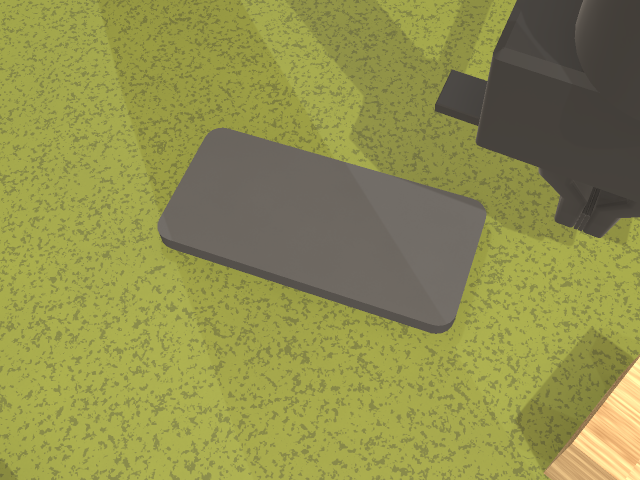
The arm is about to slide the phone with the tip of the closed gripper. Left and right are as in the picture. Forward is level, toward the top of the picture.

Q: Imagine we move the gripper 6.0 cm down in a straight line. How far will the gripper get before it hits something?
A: About 4.9 cm
